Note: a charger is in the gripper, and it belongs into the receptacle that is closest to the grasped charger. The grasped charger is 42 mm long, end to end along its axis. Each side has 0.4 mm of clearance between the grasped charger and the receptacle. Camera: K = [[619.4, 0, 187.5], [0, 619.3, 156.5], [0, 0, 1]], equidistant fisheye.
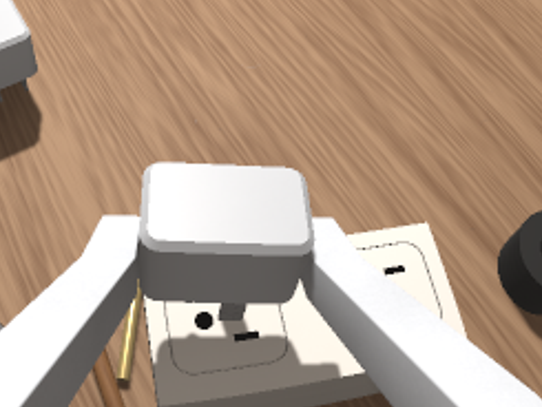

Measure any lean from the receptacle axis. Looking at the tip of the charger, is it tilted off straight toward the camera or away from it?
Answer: Toward
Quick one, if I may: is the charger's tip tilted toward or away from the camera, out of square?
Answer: Toward
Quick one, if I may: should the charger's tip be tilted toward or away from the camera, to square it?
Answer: Away
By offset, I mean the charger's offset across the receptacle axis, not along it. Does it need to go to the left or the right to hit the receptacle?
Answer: right
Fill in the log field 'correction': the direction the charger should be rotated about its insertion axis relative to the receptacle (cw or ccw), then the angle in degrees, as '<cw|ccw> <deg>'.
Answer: ccw 9
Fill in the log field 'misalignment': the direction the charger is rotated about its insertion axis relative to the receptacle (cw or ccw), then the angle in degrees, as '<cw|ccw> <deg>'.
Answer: cw 9
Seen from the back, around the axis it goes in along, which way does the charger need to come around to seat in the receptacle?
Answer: Counterclockwise
